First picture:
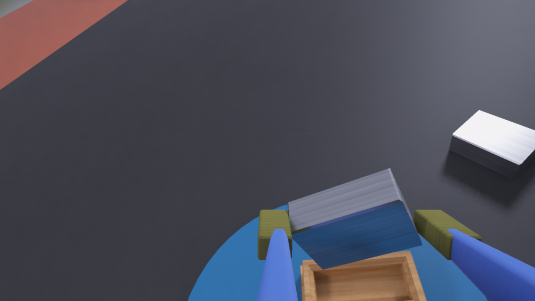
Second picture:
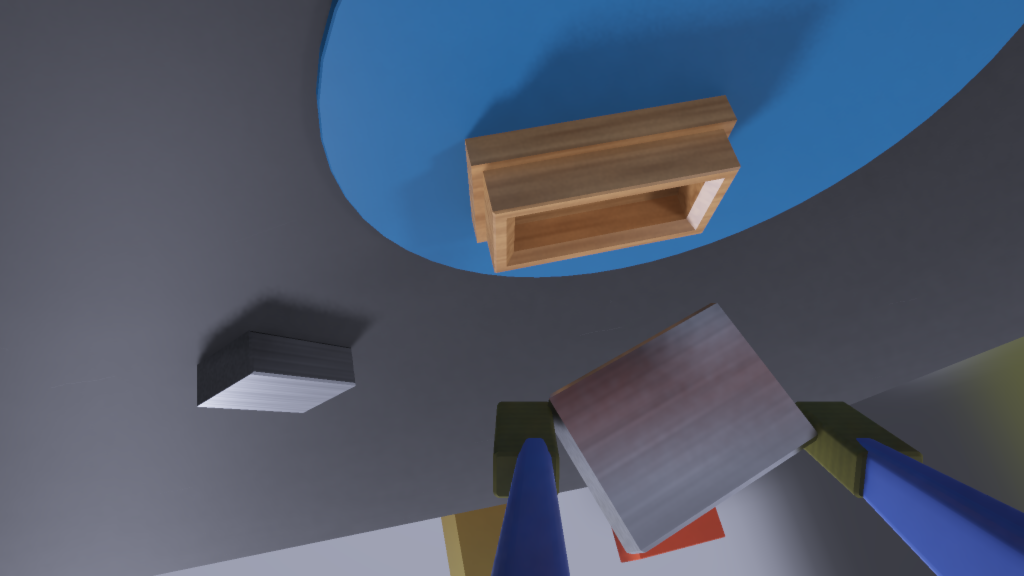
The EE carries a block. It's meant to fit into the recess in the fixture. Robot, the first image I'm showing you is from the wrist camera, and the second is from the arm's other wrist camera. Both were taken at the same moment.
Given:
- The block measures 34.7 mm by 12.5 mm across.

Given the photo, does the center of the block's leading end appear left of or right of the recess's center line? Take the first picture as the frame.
Right

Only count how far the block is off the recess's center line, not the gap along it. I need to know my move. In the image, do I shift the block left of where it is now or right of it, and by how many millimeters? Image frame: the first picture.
Left of it, 3 mm

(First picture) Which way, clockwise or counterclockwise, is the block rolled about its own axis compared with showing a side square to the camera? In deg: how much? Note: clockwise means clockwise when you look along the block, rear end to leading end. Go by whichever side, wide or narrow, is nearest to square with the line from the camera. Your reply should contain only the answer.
Clockwise, 19°

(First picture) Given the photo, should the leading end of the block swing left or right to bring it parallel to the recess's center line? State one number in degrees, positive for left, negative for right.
17

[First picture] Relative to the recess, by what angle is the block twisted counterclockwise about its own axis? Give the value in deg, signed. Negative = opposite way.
1

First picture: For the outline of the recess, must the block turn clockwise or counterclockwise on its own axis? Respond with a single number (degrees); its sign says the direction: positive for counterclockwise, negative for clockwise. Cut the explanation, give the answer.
-1

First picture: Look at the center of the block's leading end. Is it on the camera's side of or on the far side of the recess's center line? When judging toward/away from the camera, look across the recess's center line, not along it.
Far side

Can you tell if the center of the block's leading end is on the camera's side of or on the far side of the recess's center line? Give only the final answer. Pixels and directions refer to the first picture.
Far side
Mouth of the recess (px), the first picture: (359,282)
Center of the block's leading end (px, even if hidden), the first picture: (366,242)
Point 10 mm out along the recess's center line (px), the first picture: (359,271)
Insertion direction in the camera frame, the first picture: [0.22, 0.70, 0.67]
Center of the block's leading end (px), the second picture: (627,357)
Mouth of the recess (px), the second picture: (609,224)
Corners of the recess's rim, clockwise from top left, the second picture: (517,222), (711,186), (689,226), (516,260)
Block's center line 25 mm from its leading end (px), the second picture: (712,483)
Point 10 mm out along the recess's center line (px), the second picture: (624,269)
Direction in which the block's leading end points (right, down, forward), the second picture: [-0.50, -0.79, 0.37]
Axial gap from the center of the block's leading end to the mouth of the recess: 26 mm
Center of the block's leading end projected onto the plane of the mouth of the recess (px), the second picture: (589,236)
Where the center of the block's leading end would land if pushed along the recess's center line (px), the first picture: (367,273)
